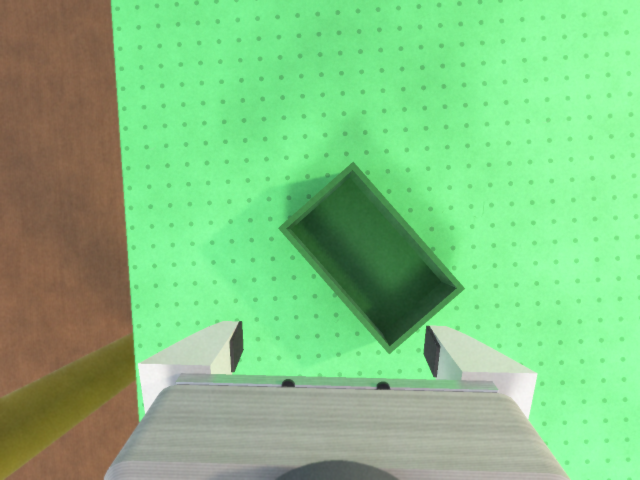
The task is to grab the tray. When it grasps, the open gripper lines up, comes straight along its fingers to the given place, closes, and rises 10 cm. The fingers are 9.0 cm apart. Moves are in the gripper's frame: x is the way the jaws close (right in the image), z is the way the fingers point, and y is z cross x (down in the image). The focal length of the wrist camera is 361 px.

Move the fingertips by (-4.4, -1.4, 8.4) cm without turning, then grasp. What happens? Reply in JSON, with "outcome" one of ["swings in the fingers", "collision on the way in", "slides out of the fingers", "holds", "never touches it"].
{"outcome": "holds"}

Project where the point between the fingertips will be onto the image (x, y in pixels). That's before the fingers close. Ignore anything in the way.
(270, 255)

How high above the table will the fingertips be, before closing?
2.4 cm
